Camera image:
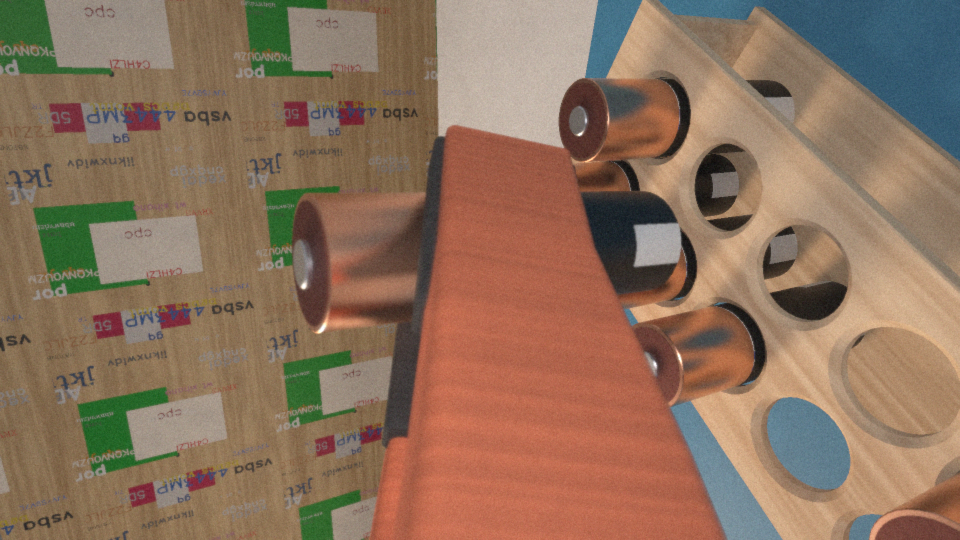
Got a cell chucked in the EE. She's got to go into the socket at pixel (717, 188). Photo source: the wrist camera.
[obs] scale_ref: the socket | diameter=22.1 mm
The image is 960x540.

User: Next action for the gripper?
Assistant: Swing the cell's tail end 4 degrees down in the image and 4 degrees away from the camera, pivoting on its tip. Move the cell 10 mm up in the image and 9 mm away from the camera. Then guide it straight in.
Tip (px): (642, 241)
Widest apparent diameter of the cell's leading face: 99 px
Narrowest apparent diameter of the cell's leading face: 75 px
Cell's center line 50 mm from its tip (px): (428, 255)
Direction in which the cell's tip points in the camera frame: [0.86, -0.07, 0.51]
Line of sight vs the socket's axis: 41 degrees
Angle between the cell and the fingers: 66 degrees
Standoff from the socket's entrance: 34 mm
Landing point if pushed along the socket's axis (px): (752, 224)
